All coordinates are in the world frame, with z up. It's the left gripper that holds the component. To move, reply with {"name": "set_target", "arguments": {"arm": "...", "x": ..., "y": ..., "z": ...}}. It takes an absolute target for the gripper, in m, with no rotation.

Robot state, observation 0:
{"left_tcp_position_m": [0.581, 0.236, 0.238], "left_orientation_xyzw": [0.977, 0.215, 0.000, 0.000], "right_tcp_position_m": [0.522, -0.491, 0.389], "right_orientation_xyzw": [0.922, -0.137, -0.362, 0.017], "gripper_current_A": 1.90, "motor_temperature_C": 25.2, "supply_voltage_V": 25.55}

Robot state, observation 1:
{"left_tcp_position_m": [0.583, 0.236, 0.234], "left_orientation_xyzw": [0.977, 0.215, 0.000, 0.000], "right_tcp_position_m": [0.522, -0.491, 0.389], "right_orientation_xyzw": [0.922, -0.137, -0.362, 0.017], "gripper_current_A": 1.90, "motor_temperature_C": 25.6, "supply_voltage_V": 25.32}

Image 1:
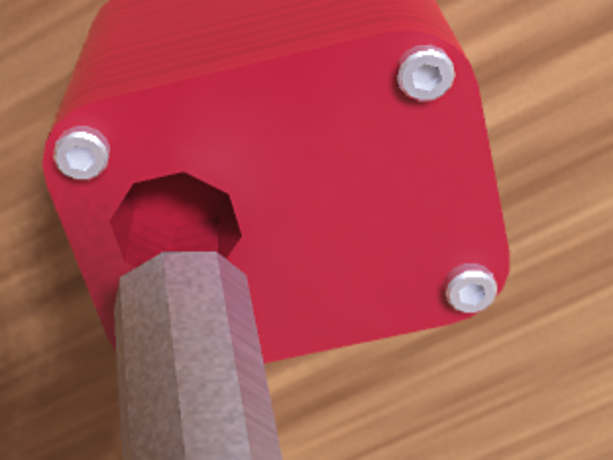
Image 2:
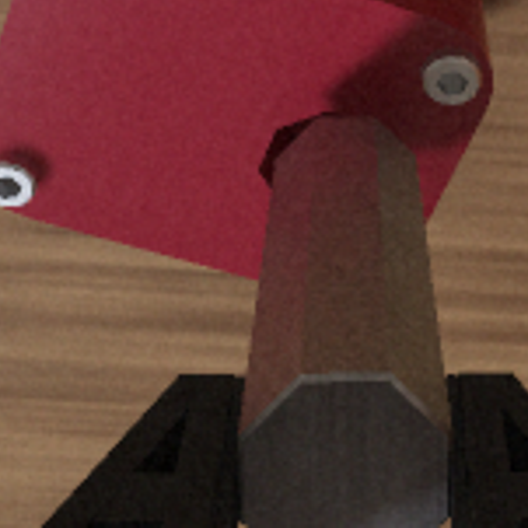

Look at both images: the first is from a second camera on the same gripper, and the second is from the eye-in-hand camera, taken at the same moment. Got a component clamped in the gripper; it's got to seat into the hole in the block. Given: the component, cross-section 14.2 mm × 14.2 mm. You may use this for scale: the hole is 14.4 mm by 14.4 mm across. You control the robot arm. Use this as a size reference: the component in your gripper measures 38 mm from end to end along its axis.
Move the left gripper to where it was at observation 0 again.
{"name": "set_target", "arguments": {"arm": "left", "x": 0.581, "y": 0.236, "z": 0.238}}
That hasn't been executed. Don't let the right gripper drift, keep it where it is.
{"name": "set_target", "arguments": {"arm": "right", "x": 0.522, "y": -0.491, "z": 0.389}}
